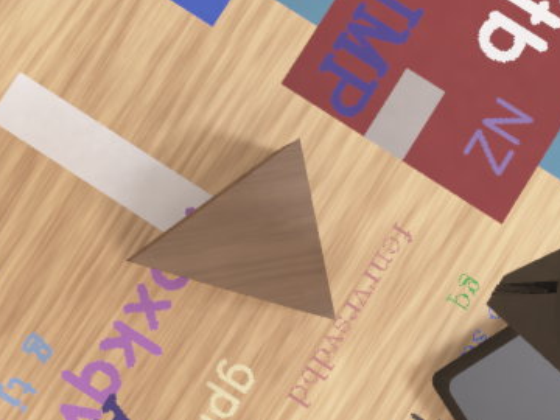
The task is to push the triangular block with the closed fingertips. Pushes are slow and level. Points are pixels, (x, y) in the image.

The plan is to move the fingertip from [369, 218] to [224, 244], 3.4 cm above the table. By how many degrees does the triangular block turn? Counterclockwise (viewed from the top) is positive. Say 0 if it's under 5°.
0
